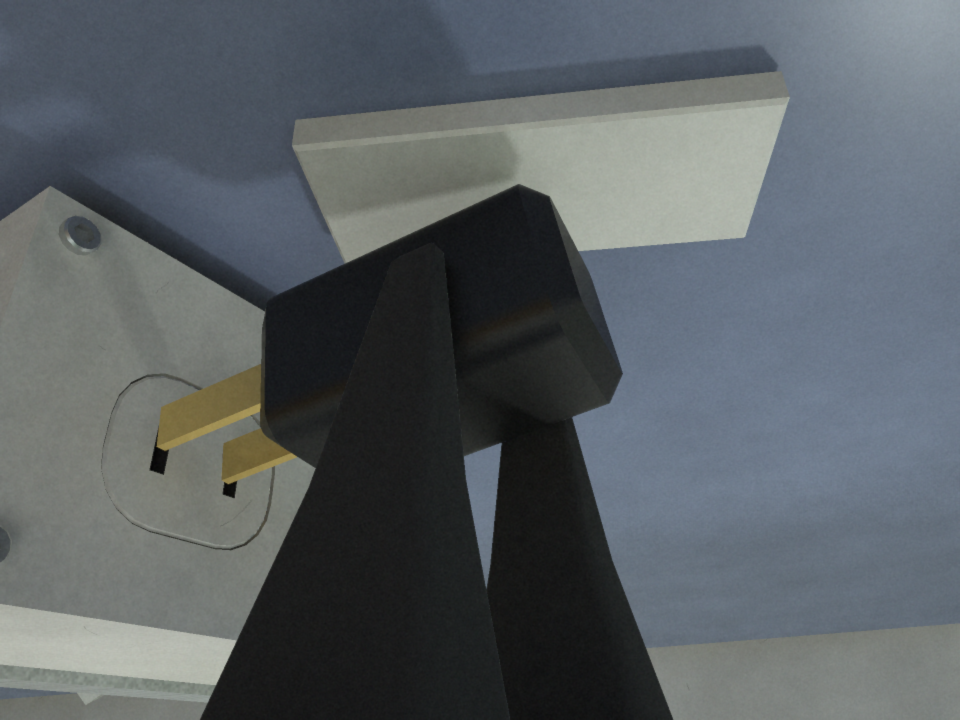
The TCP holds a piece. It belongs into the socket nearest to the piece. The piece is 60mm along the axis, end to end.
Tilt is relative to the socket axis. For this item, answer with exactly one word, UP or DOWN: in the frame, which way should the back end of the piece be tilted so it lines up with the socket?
DOWN

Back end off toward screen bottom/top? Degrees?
Toward screen top, 3°

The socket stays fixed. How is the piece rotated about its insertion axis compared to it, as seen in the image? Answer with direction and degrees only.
clockwise 2 degrees

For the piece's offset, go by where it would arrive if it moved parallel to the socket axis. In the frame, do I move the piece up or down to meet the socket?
down

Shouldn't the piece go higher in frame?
No

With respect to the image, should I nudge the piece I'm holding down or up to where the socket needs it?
down

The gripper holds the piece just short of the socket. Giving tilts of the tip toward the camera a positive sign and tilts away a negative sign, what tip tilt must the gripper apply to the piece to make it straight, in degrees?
-14°

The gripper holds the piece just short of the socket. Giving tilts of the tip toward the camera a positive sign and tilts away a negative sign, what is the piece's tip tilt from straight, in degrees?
+14°

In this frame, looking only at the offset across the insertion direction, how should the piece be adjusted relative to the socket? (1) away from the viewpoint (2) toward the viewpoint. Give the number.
1
